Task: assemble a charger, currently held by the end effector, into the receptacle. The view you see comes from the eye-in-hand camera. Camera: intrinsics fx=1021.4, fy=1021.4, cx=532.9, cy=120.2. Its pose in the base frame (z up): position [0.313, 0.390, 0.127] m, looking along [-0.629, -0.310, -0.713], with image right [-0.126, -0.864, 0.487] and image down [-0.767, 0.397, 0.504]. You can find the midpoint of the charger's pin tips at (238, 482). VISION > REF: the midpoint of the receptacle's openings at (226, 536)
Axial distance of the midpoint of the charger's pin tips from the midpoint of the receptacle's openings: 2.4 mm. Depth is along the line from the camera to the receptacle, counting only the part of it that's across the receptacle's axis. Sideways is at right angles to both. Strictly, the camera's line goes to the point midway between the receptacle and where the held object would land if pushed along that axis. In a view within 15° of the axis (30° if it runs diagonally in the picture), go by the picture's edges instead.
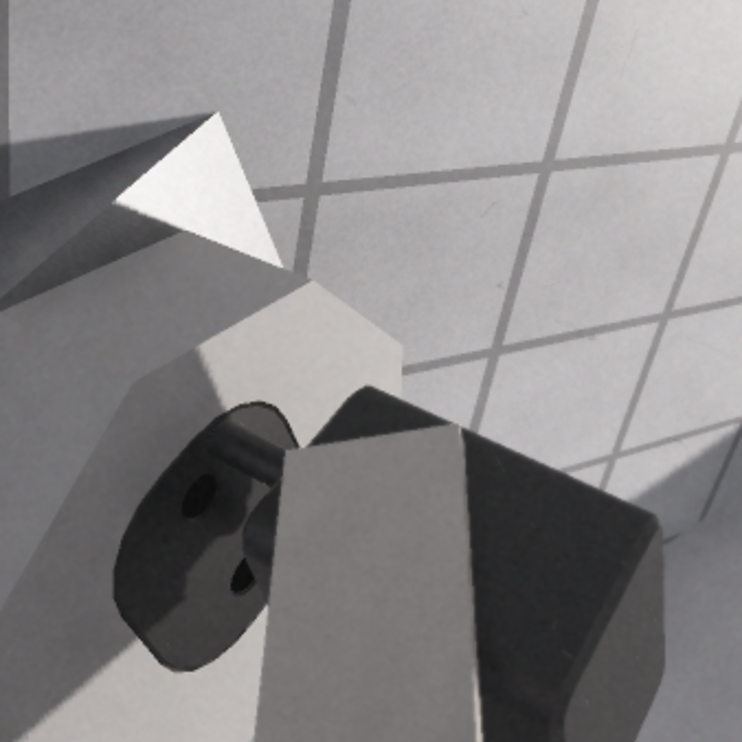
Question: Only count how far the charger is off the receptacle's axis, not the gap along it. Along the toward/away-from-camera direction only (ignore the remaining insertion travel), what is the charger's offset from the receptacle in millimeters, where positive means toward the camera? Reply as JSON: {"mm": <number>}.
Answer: {"mm": 7.6}
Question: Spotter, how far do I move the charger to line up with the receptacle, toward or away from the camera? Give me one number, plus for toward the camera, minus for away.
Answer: -7.6 mm
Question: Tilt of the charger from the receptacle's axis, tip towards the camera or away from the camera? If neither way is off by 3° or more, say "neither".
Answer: neither
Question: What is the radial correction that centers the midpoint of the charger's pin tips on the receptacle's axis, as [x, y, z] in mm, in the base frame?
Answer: [-9.0, 3.2, 1.9]
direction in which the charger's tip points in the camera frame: [-0.86, -0.24, 0.44]
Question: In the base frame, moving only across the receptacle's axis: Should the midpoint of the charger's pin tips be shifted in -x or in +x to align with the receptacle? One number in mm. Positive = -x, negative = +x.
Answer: 9.0
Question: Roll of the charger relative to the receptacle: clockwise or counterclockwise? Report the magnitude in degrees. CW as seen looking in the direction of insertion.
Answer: clockwise, 3°
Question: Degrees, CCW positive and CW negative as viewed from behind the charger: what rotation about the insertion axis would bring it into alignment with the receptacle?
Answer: 3°
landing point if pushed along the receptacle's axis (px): (224, 474)
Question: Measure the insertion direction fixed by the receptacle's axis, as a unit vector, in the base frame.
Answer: [0.00, 0.51, -0.86]
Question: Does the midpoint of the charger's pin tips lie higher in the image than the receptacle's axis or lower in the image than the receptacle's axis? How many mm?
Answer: higher, 6.1 mm
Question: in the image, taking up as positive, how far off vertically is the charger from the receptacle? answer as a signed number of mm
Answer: +6.1 mm
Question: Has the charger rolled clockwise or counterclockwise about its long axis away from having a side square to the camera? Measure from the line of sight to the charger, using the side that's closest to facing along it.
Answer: clockwise
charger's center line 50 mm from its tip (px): (594, 676)
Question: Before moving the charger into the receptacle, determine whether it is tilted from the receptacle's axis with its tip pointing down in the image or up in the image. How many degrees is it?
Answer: 0°
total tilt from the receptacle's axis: 1°
